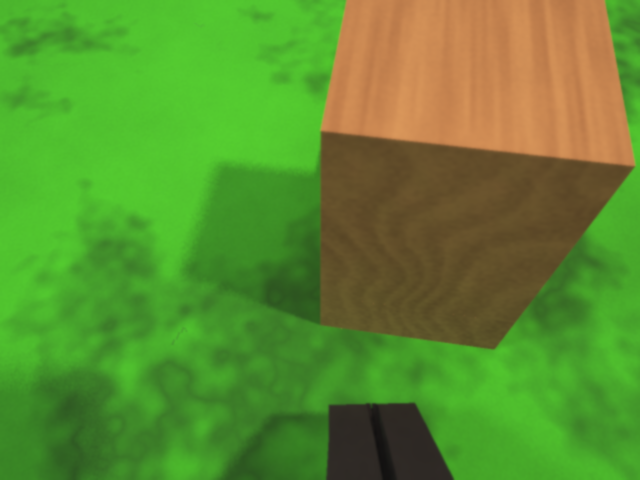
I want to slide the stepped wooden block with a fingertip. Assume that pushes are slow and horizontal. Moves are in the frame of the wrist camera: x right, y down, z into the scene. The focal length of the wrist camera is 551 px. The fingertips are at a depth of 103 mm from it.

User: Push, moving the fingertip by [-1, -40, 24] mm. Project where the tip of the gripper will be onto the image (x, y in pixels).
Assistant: [358, 207]

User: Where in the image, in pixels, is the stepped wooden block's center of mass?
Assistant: [431, 157]

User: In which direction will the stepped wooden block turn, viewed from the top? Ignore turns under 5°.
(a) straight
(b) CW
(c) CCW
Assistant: b
